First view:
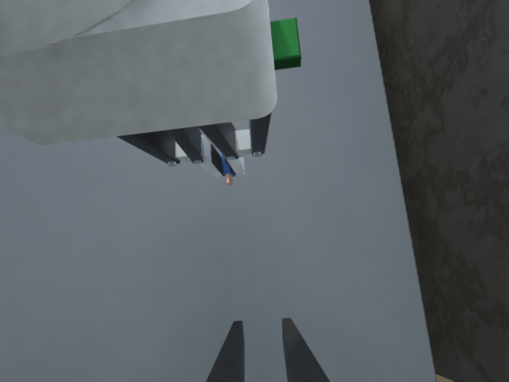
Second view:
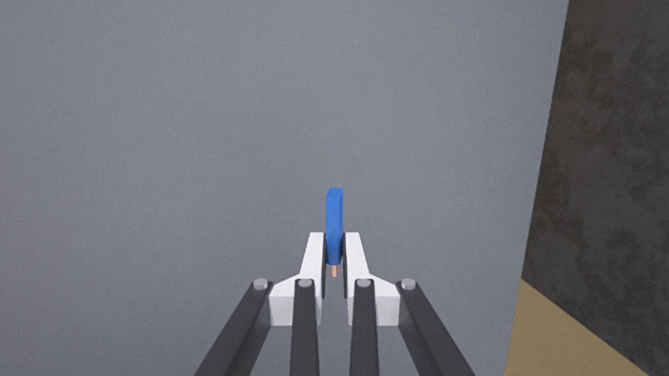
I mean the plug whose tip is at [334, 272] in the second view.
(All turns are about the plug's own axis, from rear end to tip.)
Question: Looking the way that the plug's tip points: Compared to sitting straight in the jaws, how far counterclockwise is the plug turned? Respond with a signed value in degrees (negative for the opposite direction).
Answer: -8
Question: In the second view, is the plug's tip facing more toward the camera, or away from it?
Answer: Away
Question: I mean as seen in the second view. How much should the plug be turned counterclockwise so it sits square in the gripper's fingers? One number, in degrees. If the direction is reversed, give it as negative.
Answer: 8
